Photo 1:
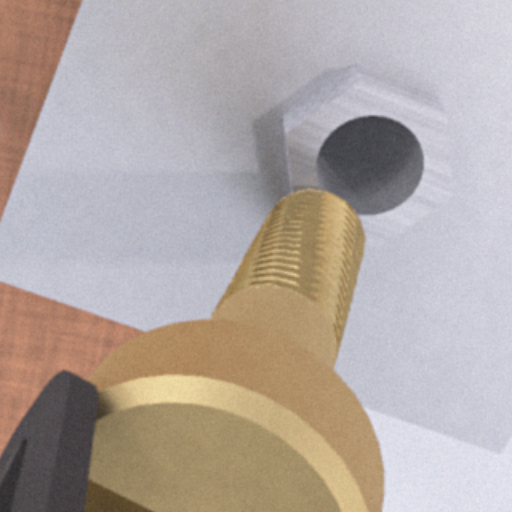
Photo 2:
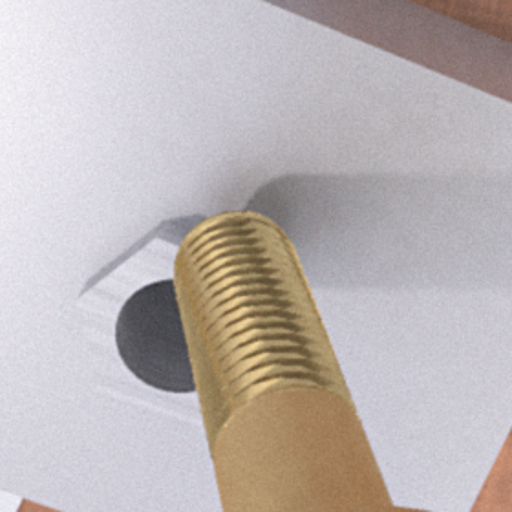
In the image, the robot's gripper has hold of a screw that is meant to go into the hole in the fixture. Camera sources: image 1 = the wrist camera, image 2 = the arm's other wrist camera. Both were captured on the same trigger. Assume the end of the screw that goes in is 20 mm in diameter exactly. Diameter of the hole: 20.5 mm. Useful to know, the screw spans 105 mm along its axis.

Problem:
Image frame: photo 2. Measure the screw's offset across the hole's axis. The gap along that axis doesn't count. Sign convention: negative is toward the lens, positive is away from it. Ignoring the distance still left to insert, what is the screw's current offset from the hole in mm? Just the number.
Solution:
-16.1
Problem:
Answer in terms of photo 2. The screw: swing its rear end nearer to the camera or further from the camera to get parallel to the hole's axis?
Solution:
Nearer
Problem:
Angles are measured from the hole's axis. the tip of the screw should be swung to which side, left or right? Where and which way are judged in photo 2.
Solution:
right
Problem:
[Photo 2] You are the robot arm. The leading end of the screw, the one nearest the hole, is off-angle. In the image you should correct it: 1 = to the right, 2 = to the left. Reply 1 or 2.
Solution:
1
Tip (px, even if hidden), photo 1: (314, 236)
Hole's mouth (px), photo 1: (369, 166)
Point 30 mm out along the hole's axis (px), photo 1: (394, 236)
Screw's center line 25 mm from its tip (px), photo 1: (296, 282)
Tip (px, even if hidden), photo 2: (234, 264)
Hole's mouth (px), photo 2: (177, 337)
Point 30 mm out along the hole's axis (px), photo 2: (149, 418)
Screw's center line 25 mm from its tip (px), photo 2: (257, 343)
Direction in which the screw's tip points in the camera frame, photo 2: [-0.22, -0.50, 0.84]
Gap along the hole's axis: 2.4 mm
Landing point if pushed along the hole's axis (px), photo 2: (236, 259)
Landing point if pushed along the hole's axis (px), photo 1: (313, 231)
